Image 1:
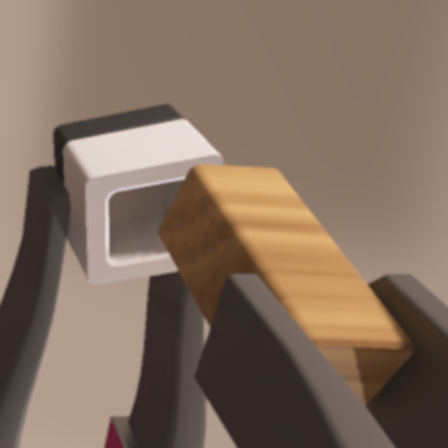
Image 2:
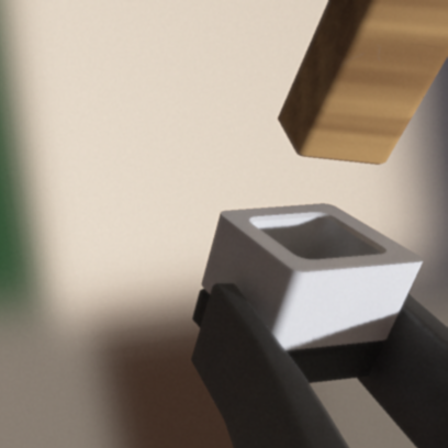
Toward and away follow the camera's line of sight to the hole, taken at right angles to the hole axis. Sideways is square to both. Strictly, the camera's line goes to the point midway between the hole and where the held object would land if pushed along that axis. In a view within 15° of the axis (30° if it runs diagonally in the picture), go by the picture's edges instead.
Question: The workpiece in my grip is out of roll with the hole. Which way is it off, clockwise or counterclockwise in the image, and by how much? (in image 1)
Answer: Clockwise, by 18.0°.
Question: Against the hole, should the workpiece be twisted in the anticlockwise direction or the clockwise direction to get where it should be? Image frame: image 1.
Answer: anticlockwise
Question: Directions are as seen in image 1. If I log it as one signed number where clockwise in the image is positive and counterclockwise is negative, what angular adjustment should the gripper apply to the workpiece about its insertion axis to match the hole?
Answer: -18.0°
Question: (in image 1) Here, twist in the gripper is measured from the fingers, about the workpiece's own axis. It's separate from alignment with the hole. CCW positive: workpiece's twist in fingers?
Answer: -6.4°
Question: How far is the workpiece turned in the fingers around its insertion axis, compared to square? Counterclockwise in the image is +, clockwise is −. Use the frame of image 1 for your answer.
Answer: -6.4°
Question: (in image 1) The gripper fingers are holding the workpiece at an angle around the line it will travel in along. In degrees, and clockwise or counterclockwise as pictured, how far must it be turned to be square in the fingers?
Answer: 6.4 degrees, counterclockwise
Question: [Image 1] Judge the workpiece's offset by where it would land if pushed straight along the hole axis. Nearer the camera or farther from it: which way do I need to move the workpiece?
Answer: Farther from it.
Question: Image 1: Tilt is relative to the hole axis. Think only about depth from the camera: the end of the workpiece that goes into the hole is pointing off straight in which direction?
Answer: Toward the camera
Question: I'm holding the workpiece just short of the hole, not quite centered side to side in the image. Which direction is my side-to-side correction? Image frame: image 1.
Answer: Leftward.
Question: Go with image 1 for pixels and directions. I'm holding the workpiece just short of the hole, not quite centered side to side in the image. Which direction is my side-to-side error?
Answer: Rightward.
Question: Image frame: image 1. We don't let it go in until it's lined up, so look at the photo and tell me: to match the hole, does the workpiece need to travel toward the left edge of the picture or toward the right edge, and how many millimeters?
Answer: Toward the left edge, 9.6 mm
